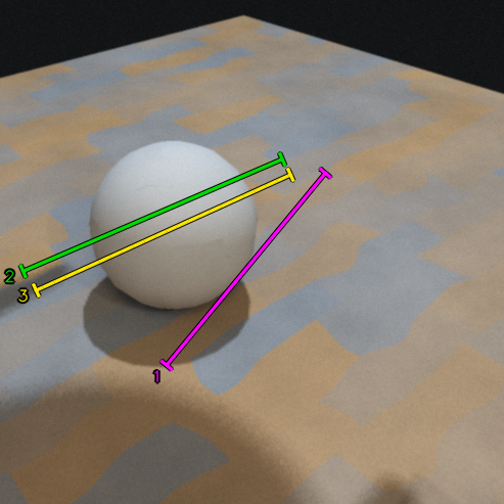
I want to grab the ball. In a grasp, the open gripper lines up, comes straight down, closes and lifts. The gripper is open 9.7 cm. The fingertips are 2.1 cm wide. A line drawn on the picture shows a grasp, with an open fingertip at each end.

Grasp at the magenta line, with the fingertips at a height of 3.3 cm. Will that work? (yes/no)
no
